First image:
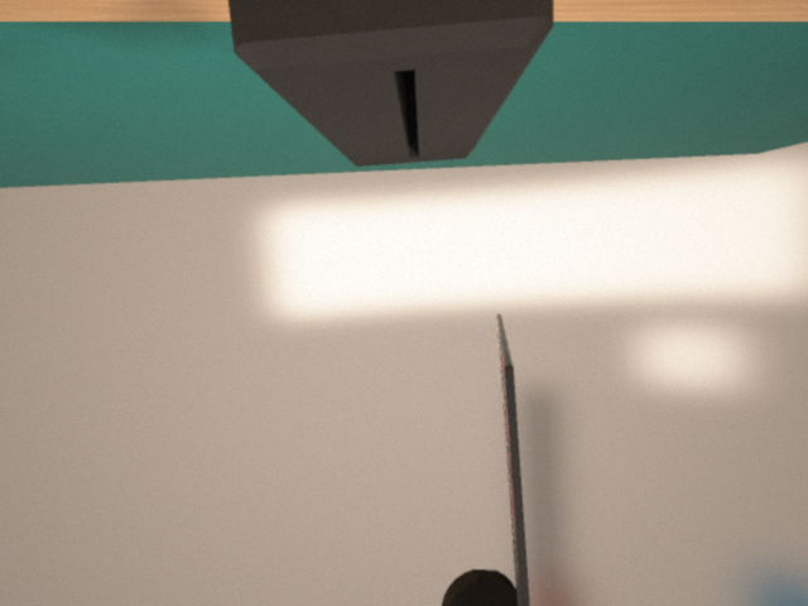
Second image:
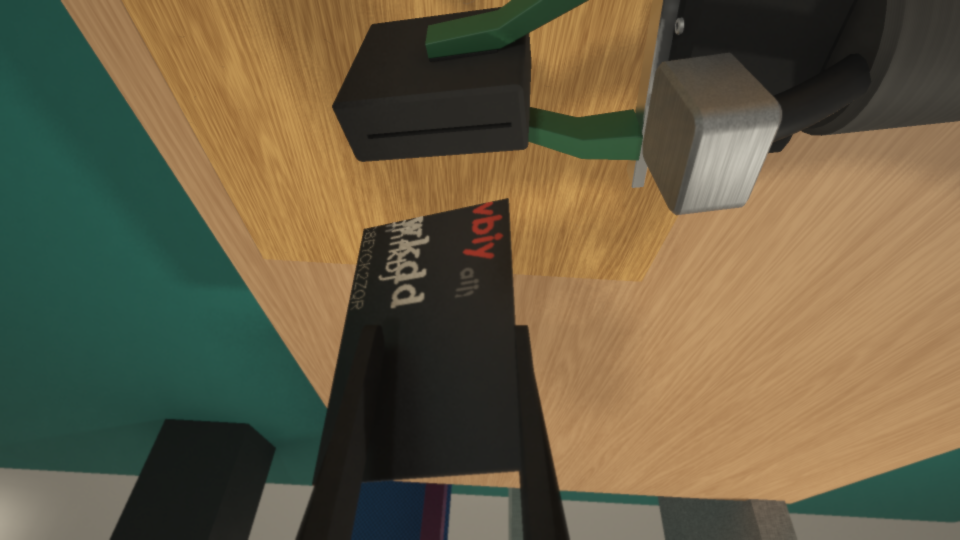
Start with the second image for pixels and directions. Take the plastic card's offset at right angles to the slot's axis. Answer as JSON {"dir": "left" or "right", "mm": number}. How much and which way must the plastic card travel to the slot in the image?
{"dir": "left", "mm": 5.1}
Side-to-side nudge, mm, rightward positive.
-5.1 mm
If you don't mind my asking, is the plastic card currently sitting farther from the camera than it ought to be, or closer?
farther
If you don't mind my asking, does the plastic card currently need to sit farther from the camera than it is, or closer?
closer
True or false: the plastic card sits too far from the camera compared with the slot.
True
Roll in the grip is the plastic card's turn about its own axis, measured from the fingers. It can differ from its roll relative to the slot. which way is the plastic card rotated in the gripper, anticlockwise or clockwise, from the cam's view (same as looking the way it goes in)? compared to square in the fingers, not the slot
anticlockwise
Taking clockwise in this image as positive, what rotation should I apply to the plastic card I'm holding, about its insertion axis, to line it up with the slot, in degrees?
+7.4°
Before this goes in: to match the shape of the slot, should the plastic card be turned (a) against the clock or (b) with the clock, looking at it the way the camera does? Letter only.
b
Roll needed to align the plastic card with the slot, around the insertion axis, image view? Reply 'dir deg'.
cw 7.4
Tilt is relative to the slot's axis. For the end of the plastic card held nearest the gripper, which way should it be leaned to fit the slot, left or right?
left
